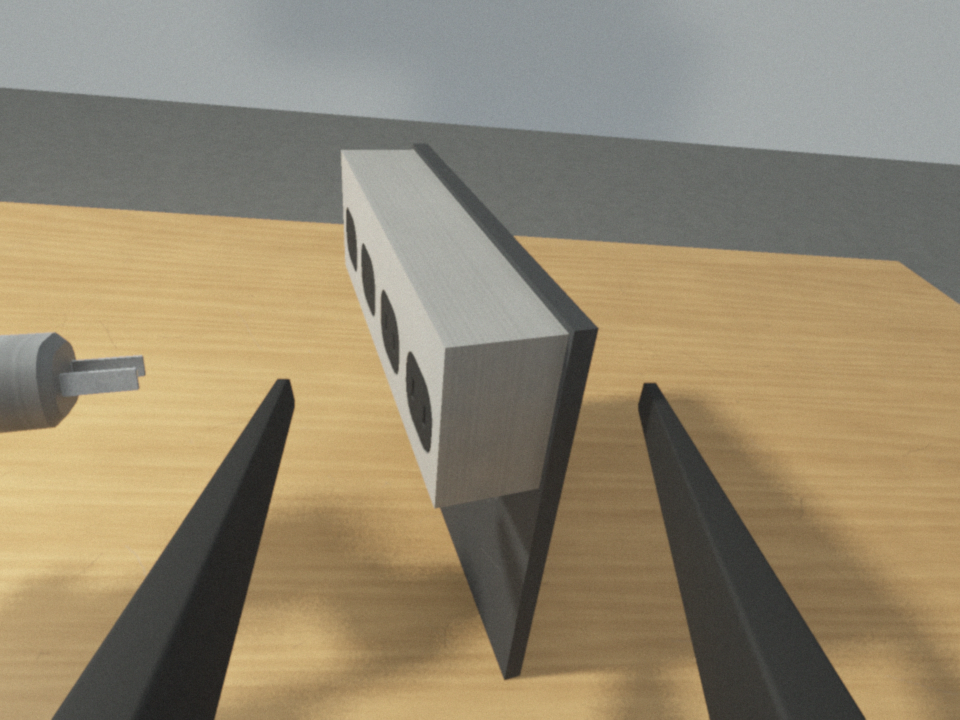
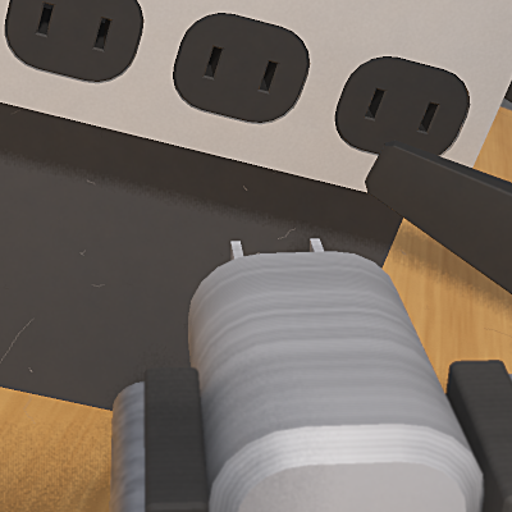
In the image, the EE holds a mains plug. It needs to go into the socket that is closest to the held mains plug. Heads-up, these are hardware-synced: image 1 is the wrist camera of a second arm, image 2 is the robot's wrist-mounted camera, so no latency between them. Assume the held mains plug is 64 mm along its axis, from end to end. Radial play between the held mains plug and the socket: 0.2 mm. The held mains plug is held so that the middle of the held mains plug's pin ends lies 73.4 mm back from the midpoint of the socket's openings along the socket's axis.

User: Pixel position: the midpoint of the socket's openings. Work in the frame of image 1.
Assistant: [389, 332]

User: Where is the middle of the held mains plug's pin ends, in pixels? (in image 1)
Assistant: [141, 372]

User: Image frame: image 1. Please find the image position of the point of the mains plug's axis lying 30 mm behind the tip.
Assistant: [19, 381]

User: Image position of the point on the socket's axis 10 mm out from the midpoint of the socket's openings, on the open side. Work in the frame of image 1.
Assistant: [358, 335]

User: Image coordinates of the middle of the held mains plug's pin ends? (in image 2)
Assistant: [274, 256]

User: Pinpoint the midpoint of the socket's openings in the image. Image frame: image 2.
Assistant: [241, 70]

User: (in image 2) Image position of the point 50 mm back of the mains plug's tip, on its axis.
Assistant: [328, 450]

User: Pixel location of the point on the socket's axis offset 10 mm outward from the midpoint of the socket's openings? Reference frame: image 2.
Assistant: [245, 86]

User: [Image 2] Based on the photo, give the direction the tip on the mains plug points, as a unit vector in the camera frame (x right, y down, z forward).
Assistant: [-0.02, -0.40, 0.91]

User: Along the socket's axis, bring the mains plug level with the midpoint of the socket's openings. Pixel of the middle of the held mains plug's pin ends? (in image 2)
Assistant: [234, 91]

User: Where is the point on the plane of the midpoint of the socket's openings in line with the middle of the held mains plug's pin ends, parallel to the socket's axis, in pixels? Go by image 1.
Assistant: [389, 345]

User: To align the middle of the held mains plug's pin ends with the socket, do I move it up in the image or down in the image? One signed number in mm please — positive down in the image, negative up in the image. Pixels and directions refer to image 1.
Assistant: -4.4

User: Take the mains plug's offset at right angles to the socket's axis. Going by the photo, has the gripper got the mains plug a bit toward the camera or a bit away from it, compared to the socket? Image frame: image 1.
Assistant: A bit away from the camera, 2.6 mm.

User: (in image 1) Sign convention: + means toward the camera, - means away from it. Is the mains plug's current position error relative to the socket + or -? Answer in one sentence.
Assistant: The error is -.

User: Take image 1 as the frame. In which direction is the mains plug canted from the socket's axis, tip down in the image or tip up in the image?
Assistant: down

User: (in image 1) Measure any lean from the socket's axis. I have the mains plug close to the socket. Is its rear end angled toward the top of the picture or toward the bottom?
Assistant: Top

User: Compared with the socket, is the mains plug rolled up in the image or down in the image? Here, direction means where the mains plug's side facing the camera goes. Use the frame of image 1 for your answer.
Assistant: up
